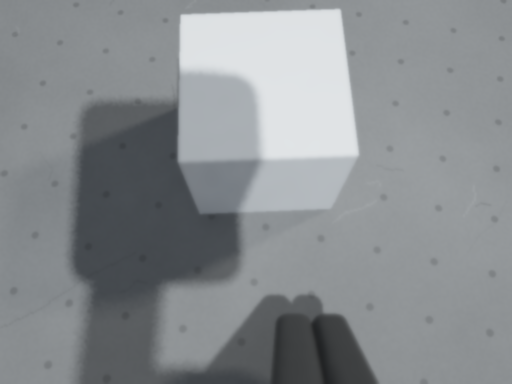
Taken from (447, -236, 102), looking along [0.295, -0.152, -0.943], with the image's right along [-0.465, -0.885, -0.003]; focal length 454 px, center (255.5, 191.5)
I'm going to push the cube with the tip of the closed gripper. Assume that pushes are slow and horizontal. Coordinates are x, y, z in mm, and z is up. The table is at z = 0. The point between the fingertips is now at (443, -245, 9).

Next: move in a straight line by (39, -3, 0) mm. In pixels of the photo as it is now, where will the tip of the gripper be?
(231, 176)

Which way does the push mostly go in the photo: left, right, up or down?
up

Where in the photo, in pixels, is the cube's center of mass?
(263, 121)

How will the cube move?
It slides, and turns clockwise by about 15° (seen from above).
